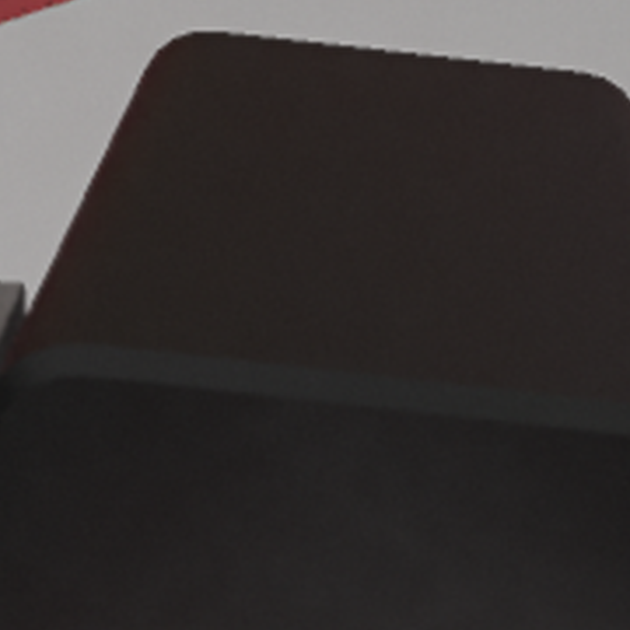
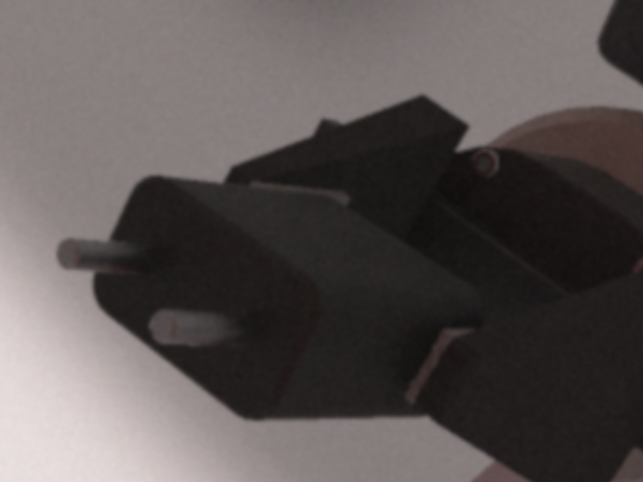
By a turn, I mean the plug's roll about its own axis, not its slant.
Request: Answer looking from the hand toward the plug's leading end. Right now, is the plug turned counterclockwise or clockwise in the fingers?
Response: clockwise
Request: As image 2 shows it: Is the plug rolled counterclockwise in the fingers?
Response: yes
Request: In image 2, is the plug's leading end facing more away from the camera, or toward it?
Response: toward
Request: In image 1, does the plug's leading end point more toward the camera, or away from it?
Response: away
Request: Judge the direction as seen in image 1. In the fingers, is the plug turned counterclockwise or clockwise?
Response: clockwise
